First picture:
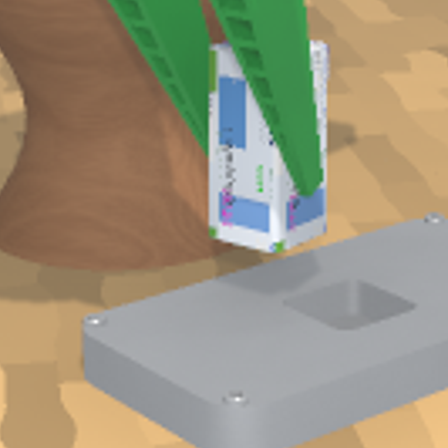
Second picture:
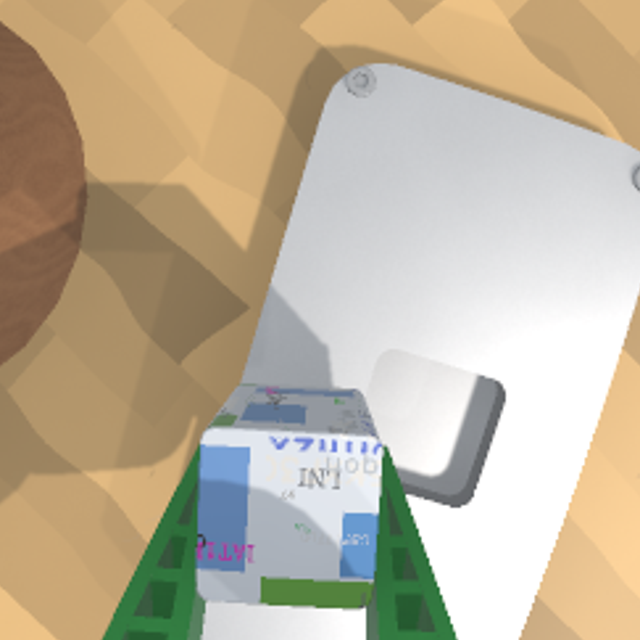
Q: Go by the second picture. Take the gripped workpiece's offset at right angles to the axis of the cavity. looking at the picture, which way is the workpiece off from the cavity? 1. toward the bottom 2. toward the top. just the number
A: 1
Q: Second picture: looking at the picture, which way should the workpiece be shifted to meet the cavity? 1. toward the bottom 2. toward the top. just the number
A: 2
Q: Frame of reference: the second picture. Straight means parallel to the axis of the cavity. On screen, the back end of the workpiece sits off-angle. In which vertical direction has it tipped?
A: Up
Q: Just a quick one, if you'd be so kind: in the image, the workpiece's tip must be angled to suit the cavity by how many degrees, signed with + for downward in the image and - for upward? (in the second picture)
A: -1.7°
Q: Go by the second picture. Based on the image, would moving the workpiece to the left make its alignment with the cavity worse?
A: Yes
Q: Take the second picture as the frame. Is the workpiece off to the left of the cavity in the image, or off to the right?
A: It's off to the left.
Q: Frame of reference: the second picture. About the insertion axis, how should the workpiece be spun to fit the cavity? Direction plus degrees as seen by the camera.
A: CW 14.0°
